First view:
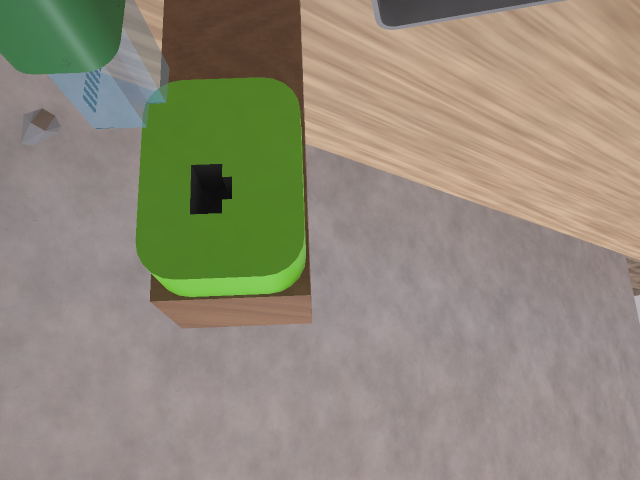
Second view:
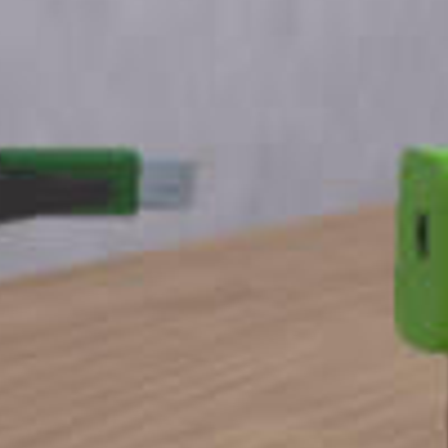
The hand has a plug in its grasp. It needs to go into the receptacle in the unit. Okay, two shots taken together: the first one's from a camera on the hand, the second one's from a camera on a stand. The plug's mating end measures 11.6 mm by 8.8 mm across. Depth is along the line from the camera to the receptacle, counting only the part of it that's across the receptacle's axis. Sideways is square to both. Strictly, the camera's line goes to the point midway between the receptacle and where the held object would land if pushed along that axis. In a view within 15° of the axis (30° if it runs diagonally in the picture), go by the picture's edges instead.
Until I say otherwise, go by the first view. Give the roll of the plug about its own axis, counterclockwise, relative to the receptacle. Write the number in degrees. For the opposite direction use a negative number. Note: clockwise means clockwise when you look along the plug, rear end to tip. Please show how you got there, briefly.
Across its tip, its midline runs from (91, 89) to (159, 86)
Matched to the receptacle, that would run from (91, 90) to (160, 85)
So it's rolled about 2° clockwise
Answer: -2
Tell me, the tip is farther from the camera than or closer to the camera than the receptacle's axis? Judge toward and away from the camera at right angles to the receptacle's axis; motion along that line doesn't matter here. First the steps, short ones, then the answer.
The first view: tip at (125, 88), receptacle at (206, 188)
The second view: tip at (192, 183), receptacle at (423, 235)
Let g be the gap along the axis, d the offset away from the first view's camera, and s the offset to the right in the first view
s ≈ -4.5 mm
In the first view it looks 15.5 mm out along the axis: 0.43 g + 0.9 d + 0.03 s = 15.5
In the second view it looks 56.7 mm out along the axis: 0.95 g - 0.1 d + 0.3 s = 56.7
Solving: g = 59.9 mm, d = -11.3 mm
Answer: closer
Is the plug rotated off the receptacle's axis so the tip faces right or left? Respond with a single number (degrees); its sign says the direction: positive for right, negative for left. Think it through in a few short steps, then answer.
Tip at (125, 88)
10 mm back along its center line: (92, 38)
If it were straight, that would be at (98, 38)
The difference has a component of 5.4 px left
At about 9.21 px/mm, that's 5.4 / 9.21 = 0.6 mm
Its rear end leans asin(0.6 / 10) = 3° that way, so its tip points right
Answer: +3
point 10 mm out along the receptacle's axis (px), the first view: (197, 169)
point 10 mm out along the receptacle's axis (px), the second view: (384, 235)
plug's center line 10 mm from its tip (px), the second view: (153, 183)
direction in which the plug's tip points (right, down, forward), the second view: [0.96, 0.05, 0.28]
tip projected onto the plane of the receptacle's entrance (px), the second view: (423, 187)
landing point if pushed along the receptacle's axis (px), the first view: (208, 239)
